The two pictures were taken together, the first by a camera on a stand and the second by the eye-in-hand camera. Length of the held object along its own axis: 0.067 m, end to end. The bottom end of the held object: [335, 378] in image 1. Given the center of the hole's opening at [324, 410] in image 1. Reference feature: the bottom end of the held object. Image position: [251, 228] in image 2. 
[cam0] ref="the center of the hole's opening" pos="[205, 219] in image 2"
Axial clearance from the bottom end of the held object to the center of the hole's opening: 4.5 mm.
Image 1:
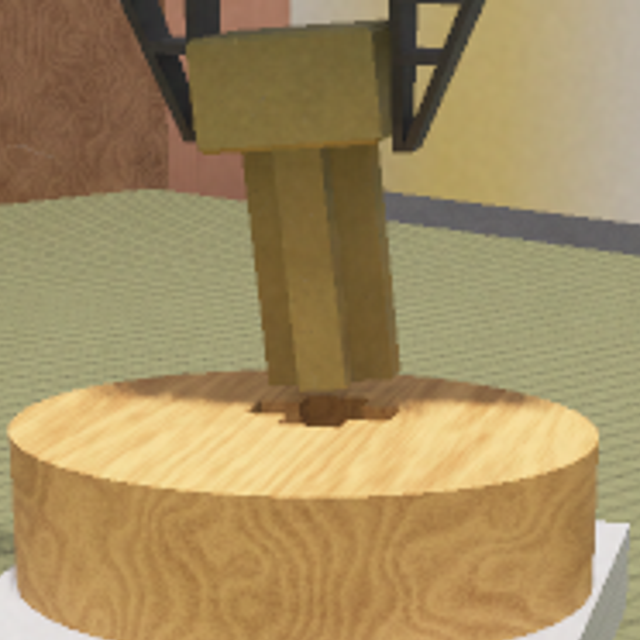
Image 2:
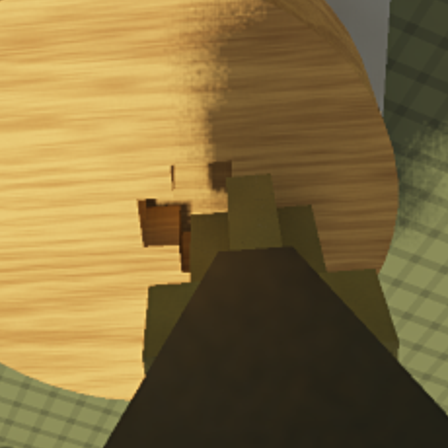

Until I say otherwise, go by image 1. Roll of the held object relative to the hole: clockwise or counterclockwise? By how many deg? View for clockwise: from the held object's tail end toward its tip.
Counterclockwise, 1.0°
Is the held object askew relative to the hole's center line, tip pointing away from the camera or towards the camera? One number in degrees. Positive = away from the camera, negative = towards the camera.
-1.6
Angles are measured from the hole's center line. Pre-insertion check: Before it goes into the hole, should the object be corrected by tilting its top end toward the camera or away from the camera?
Its top end should be tilted 1.6° toward the camera.
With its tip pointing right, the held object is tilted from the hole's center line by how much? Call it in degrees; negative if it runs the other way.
6.0
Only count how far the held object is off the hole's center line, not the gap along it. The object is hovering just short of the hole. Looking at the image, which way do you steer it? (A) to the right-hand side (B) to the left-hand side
B
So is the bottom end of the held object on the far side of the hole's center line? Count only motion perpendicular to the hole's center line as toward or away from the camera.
Yes
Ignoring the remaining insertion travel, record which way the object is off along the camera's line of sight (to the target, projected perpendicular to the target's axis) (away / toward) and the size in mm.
Away, 9.6 mm
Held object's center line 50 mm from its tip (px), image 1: [307, 120]
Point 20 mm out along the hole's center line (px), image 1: [323, 308]
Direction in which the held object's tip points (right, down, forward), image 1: [0.07, 0.94, 0.35]
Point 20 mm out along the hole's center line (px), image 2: [206, 276]
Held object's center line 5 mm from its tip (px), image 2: [253, 240]
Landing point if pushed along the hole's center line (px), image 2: [250, 216]
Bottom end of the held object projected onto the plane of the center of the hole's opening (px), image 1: [335, 401]
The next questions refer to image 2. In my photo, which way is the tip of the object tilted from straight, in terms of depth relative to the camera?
Away from the camera
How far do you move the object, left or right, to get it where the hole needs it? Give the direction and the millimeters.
9.9 mm left
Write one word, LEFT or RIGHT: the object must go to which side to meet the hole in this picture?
LEFT
